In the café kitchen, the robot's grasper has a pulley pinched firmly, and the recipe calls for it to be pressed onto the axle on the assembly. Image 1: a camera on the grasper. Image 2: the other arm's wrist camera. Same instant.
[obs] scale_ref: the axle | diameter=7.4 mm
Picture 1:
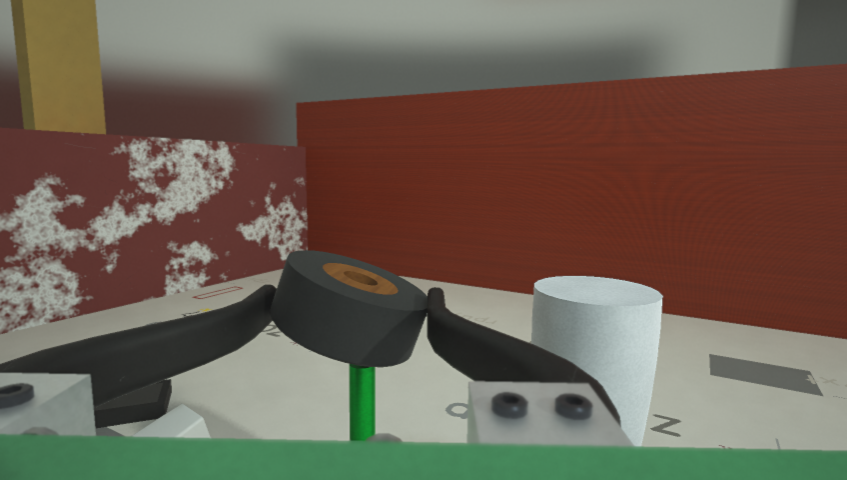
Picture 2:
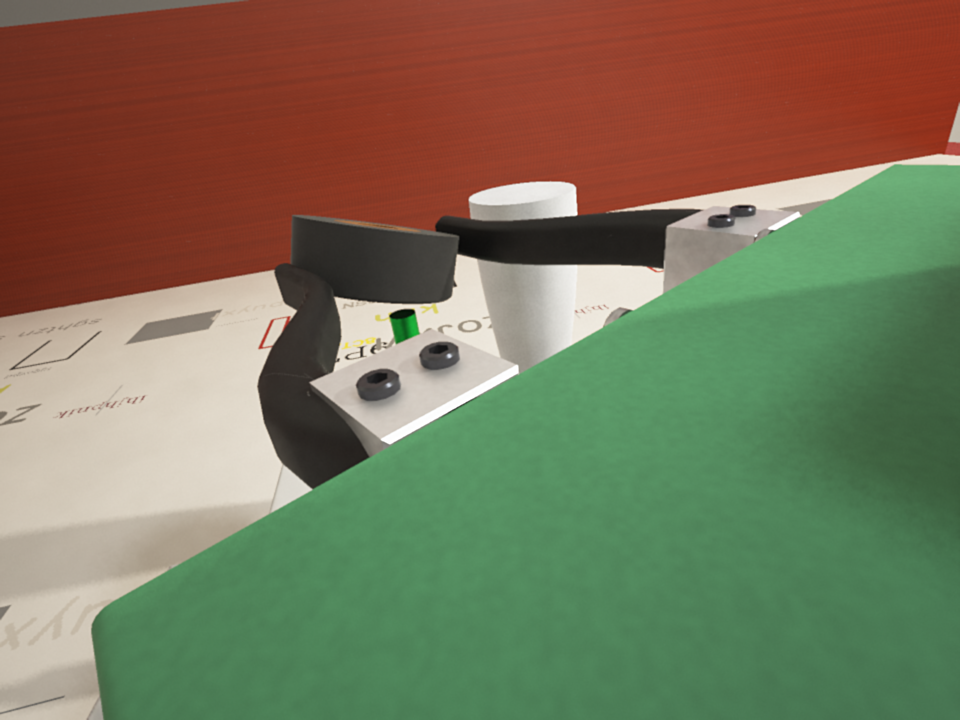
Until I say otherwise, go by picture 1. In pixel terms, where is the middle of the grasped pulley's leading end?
[342, 330]
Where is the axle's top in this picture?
[362, 363]
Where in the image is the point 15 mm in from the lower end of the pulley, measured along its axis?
[359, 281]
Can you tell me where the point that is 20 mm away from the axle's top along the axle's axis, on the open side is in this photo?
[361, 293]
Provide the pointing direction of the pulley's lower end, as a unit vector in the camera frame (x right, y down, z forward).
[-0.34, 0.93, 0.14]
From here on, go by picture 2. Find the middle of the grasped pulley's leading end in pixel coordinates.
[373, 289]
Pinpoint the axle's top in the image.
[402, 313]
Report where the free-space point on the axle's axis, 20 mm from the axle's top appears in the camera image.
[386, 241]
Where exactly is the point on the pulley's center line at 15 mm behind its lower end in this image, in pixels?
[378, 230]
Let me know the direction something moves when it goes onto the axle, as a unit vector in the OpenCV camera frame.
[0.12, 0.88, 0.47]
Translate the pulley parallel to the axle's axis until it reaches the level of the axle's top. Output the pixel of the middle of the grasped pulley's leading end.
[381, 319]
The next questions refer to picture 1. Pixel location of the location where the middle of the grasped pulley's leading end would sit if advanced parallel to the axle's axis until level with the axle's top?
[342, 360]
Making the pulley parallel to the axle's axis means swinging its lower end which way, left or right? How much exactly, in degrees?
right, 19 degrees
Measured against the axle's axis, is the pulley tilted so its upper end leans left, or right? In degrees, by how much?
right, 19 degrees
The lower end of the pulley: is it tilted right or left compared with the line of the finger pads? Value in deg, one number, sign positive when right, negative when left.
-19
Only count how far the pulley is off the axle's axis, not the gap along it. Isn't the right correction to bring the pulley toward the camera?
Yes
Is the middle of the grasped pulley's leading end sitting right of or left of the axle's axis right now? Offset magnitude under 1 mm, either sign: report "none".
left
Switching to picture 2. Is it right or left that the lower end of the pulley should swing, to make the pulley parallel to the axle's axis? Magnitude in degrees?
right, 17 degrees
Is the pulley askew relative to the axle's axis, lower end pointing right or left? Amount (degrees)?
left, 17 degrees
